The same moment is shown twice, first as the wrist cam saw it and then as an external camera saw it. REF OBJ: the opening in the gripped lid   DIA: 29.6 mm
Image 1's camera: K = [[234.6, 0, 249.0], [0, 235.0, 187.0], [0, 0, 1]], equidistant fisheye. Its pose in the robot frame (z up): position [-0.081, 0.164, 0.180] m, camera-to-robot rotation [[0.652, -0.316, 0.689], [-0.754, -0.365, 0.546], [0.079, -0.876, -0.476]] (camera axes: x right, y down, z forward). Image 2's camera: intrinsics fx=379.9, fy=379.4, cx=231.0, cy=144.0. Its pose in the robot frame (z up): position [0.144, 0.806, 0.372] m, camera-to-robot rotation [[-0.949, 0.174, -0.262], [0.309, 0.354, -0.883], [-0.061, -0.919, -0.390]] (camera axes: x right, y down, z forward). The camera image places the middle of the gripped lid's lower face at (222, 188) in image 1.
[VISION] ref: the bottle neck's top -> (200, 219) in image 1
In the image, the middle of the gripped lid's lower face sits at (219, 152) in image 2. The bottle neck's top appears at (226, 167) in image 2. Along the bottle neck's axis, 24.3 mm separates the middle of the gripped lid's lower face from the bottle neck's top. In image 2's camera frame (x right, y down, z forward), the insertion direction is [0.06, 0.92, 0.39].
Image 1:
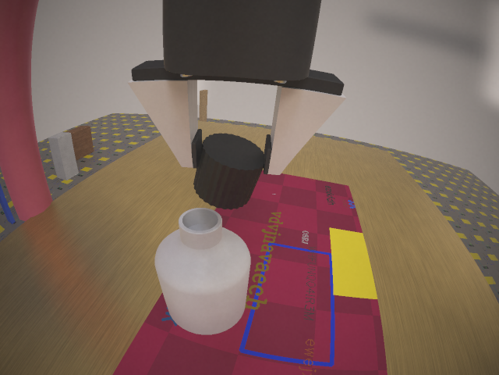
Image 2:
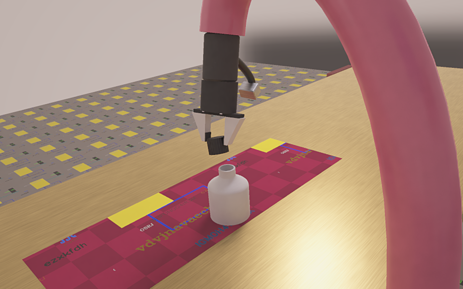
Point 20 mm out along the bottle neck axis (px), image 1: (199, 192)
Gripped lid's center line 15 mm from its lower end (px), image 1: (229, 167)
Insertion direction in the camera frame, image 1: [-0.08, 0.88, 0.48]
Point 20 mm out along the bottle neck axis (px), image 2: (226, 156)
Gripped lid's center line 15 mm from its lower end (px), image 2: (217, 144)
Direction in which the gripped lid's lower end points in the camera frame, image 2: [0.17, 0.98, 0.12]
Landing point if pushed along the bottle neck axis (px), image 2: (220, 166)
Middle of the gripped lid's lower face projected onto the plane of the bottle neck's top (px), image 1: (221, 222)
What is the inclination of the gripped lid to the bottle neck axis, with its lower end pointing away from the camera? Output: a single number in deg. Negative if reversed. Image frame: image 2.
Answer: -16
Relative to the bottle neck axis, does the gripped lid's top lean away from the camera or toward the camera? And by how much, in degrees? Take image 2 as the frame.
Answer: 16 degrees away
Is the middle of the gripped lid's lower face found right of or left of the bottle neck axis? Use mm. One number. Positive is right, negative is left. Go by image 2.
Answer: -11.0
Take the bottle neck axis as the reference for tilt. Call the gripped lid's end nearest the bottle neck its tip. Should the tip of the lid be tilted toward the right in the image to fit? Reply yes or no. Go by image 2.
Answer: no
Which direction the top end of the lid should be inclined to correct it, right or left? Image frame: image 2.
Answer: It should be inclined to the right.
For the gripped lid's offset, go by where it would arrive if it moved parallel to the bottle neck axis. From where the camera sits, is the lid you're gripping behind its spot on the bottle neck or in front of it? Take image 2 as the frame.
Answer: Behind
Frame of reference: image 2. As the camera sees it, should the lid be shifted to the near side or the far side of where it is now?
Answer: the near side
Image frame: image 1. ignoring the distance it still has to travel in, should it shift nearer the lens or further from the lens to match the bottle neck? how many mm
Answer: further from the lens, 2.9 mm
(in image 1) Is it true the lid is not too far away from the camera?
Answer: Yes
